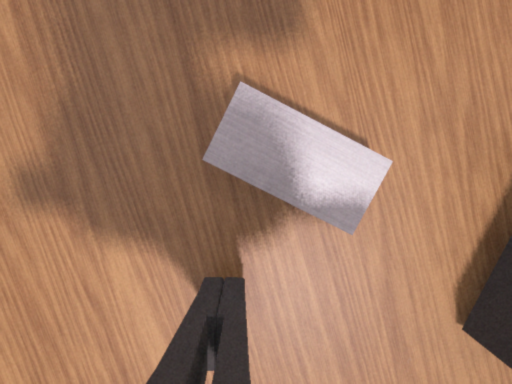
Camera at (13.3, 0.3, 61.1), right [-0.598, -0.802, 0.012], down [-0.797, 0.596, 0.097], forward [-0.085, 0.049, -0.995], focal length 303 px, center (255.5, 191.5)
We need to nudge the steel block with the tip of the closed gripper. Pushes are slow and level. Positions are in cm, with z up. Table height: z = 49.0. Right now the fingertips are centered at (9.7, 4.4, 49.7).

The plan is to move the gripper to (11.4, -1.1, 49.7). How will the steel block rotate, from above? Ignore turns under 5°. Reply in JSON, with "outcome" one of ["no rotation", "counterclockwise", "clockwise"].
{"outcome": "counterclockwise"}

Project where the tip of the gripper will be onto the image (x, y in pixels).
(312, 180)

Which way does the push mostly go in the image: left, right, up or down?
up

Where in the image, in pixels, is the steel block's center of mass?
(294, 160)
